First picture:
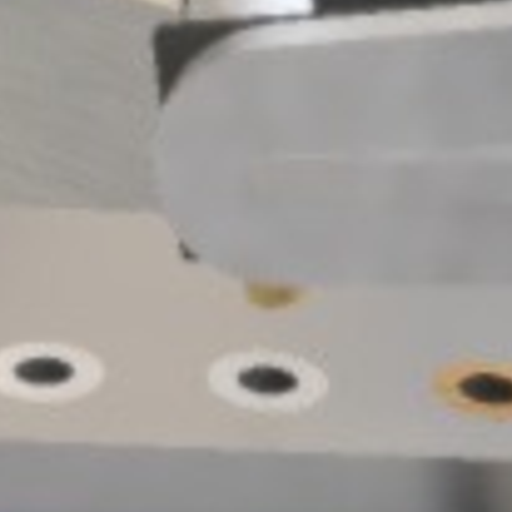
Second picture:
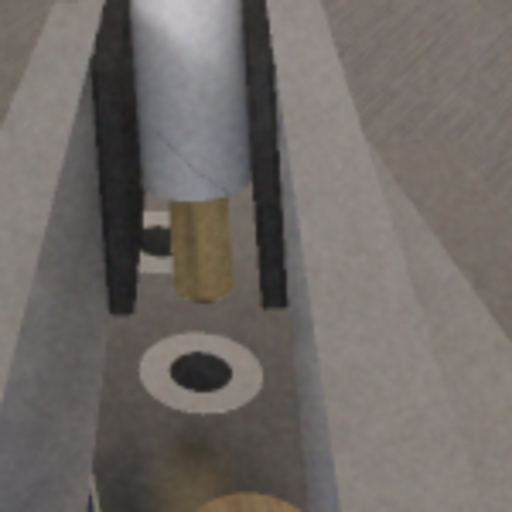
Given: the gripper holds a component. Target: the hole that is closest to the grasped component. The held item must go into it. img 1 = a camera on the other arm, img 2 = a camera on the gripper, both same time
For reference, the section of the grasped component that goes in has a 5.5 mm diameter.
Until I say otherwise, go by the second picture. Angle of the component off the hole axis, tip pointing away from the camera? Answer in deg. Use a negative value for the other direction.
-10
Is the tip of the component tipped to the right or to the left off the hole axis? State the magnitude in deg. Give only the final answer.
right, 6°
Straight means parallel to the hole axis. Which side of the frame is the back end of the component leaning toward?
Left
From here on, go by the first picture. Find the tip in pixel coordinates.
(275, 299)
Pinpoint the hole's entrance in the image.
(267, 380)
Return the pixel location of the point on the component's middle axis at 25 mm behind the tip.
(250, 35)
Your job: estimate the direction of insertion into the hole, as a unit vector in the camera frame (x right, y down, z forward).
[-0.03, 0.81, 0.59]
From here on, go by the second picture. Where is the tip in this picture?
(204, 294)
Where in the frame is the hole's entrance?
(200, 372)
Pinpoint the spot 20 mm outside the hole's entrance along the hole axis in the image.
(208, 183)
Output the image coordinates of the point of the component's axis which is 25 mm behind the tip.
(187, 29)
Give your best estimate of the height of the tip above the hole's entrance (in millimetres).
8.5 mm
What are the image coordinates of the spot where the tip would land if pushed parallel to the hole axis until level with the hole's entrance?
(201, 372)
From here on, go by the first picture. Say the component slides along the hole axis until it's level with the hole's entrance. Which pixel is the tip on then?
(267, 380)
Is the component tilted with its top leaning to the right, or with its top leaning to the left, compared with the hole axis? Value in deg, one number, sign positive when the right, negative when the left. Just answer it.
-10
